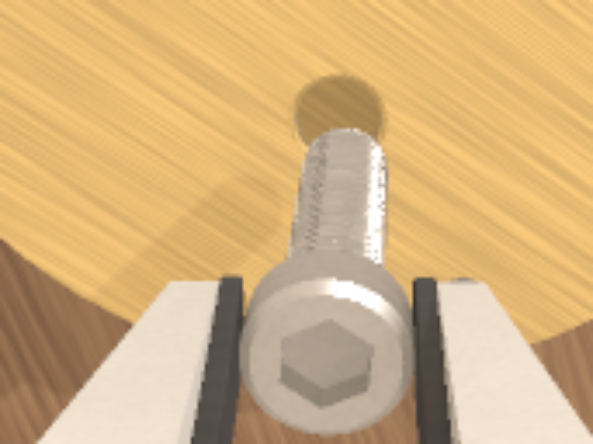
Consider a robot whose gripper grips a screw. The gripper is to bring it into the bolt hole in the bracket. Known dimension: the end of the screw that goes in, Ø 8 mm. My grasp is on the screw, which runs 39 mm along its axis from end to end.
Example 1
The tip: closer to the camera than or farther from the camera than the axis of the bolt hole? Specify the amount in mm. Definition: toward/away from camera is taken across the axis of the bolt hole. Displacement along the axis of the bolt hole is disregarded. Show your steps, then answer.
Tip at (345, 166), bolt hole at (338, 122)
Gap along the axis ≈ 12.7 mm
Pushed straight in, it lands at (346, 118)
Its miss has a component of 4.2 px closer to the camera
Scale that way ≈ 9.39 px/mm
Offset = 4.2 / 9.39 = 0.4 mm
=> Closer, 0.4 mm
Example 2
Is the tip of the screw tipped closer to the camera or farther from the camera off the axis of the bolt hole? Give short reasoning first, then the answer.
Tip at (345, 166)
30 mm back along its center line: (331, 308)
If it were straight, that would be at (342, 318)
The difference has a component of 10.1 px closer to the camera
At about 11.72 px/mm, that's 10.1 / 11.72 = 0.9 mm
Its back end leans asin(0.9 / 30) = 2° that way, so its tip points farther from the camera
=> Farther
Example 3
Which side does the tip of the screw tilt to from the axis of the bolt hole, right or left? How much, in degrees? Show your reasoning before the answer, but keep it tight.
Tip at (345, 166)
30 mm back along its center line: (331, 308)
If it were straight, that would be at (342, 318)
The difference has a component of 10.9 px left
At about 13.28 px/mm, that's 10.9 / 13.28 = 0.8 mm
Its back end leans asin(0.8 / 30) = 2° that way, so its tip points right
=> Right, 2°
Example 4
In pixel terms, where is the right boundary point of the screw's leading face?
(386, 168)
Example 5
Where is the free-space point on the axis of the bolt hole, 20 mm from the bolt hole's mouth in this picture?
(335, 202)
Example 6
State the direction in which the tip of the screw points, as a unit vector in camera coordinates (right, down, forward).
[0.00, -0.46, 0.89]
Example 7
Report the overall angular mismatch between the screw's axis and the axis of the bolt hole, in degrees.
2°
